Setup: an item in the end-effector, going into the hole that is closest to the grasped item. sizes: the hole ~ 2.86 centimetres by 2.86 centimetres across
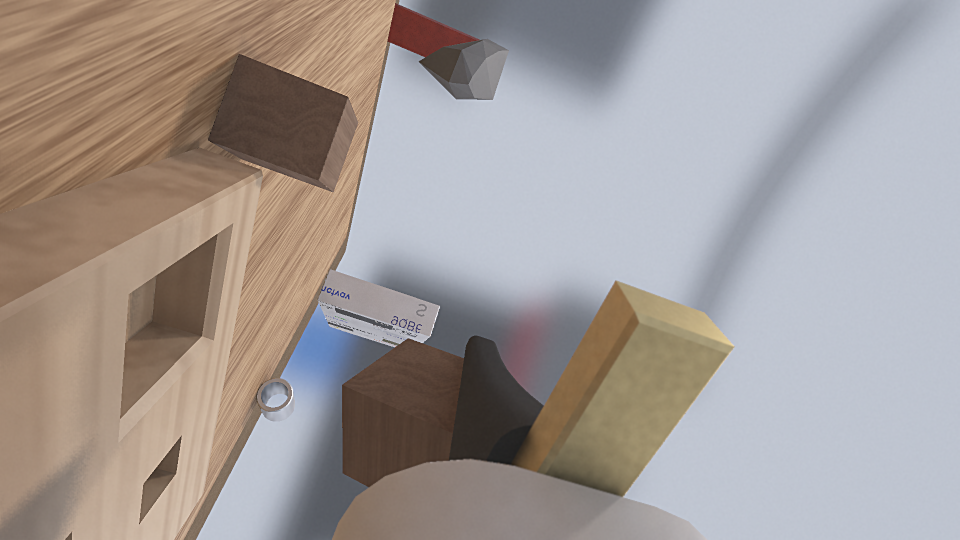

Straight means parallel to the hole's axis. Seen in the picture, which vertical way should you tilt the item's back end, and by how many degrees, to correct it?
Up, 6°
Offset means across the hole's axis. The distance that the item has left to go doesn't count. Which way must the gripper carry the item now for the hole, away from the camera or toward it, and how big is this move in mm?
Toward the camera, 3.5 mm.
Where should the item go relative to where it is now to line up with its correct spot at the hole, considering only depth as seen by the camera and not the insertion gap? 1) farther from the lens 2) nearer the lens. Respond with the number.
2
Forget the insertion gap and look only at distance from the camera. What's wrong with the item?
Too far from the camera.
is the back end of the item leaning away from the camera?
no
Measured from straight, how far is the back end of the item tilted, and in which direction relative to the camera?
31°, toward the camera
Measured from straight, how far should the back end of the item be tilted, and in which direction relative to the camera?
31°, away from the camera
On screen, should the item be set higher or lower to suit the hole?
higher
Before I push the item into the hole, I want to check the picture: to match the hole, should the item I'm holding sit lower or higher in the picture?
higher
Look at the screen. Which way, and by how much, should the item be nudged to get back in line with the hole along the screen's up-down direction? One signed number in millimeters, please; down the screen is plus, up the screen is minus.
-3.9 mm
